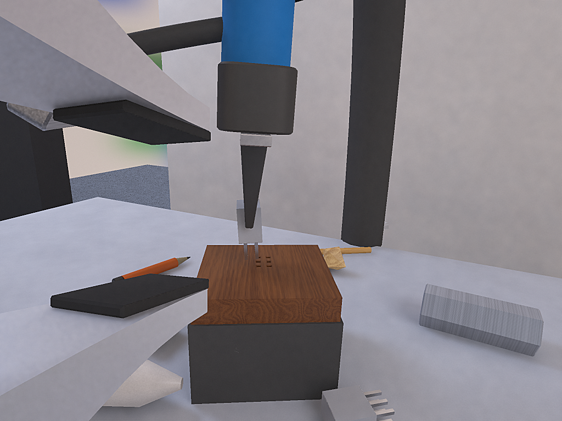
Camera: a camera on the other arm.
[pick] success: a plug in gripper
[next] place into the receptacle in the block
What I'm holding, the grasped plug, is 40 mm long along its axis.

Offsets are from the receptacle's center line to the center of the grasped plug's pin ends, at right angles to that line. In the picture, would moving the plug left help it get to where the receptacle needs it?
No

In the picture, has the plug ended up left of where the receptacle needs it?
Yes

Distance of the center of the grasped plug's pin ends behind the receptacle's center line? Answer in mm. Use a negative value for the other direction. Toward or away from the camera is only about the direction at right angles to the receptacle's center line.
-3.0

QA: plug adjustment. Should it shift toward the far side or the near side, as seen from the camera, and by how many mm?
Far side, 3.0 mm

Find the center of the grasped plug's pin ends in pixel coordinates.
[251, 254]

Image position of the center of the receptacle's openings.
[263, 261]

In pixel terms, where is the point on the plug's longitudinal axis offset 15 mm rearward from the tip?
[250, 236]

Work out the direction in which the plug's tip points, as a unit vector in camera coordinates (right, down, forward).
[0.03, 0.96, 0.28]

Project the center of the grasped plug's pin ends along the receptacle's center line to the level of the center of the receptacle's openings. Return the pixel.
[251, 263]
